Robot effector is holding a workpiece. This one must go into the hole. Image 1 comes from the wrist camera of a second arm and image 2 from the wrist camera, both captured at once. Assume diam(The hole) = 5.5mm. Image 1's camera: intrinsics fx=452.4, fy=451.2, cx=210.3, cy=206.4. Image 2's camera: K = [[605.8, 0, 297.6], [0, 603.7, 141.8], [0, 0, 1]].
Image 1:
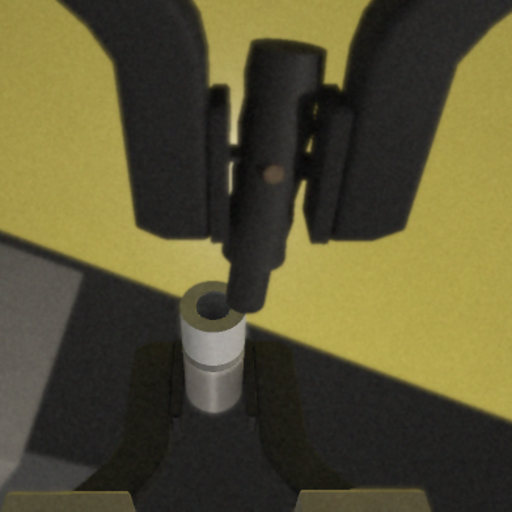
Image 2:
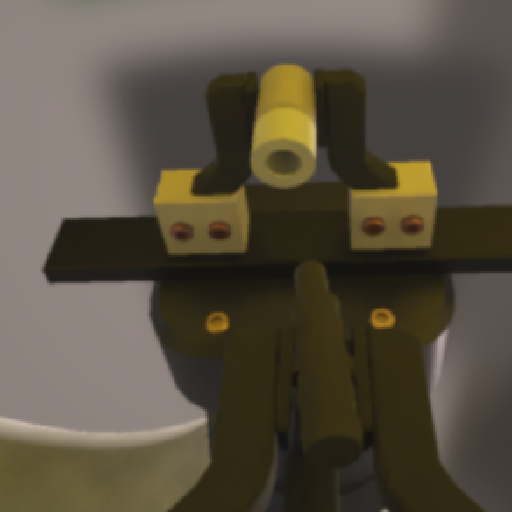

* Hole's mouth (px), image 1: (213, 305)
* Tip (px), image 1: (244, 300)
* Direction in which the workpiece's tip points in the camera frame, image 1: [-0.09, 0.86, 0.50]
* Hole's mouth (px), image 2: (283, 163)
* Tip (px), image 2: (309, 271)
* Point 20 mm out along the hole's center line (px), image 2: (277, 259)
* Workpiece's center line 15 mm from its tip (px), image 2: (320, 350)
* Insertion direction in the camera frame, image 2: [0.02, -0.62, 0.78]
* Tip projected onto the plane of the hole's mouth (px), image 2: (309, 211)
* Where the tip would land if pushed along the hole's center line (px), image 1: (241, 366)
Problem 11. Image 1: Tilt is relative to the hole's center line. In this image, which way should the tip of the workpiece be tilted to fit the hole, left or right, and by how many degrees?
Right, 5.5 degrees
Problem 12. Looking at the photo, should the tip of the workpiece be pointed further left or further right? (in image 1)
It should be pointed further right.
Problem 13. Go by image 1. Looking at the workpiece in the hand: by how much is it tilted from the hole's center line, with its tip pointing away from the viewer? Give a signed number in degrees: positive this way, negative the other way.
-6.5
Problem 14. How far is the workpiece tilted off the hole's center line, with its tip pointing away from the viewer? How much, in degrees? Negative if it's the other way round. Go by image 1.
-6.5
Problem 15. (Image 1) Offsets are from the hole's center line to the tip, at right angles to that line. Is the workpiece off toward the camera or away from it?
toward
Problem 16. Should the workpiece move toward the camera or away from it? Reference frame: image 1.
away
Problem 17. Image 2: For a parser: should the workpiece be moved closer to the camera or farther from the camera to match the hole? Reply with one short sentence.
It should be moved closer to the camera.
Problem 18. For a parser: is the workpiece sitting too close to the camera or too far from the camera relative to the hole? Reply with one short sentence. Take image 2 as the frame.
It is too far from the camera.
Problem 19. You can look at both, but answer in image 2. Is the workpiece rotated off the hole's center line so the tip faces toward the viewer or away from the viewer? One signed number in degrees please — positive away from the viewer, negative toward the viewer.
6.6
